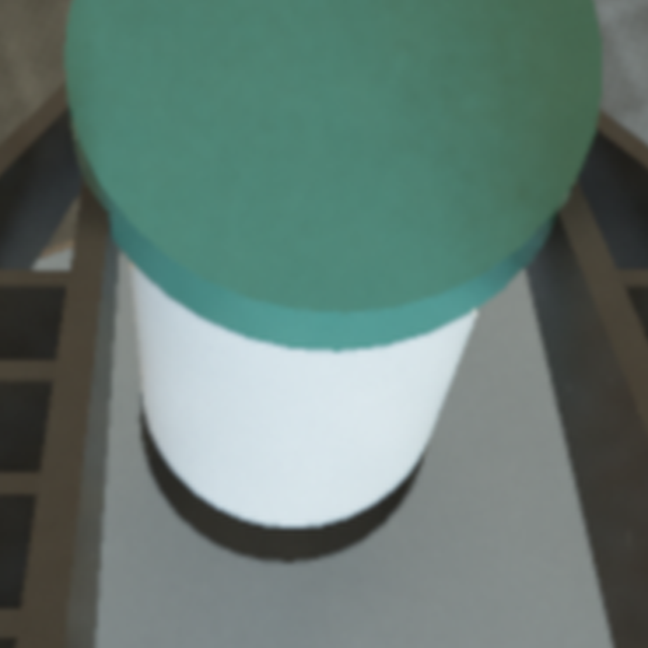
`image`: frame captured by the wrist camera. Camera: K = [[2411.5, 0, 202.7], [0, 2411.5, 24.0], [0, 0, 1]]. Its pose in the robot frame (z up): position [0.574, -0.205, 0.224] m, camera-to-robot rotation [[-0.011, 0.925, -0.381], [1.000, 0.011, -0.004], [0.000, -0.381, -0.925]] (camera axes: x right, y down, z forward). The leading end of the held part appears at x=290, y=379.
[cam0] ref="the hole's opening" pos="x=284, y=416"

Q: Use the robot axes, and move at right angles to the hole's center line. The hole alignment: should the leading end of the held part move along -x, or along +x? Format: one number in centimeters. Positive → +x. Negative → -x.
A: 0.00
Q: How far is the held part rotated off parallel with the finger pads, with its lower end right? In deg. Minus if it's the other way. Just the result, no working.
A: 0
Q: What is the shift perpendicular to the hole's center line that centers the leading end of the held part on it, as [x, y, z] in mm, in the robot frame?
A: [0.0, -0.1, 0.0]
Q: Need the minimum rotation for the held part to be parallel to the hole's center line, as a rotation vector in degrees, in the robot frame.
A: [0, 0, 0]
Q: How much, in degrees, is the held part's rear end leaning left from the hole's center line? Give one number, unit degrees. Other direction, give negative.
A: 0
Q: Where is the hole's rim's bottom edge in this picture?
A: x=285, y=563
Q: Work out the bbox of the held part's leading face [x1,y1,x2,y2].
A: [156, 250, 423, 512]
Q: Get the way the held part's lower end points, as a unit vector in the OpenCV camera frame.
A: [0.00, 0.38, 0.92]
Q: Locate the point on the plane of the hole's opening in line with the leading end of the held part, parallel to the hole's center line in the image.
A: x=285, y=416
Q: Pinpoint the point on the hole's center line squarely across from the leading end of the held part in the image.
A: x=289, y=378
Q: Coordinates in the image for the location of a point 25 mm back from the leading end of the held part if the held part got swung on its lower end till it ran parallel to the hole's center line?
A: x=303, y=284
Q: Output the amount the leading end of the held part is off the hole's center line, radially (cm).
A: 0.01
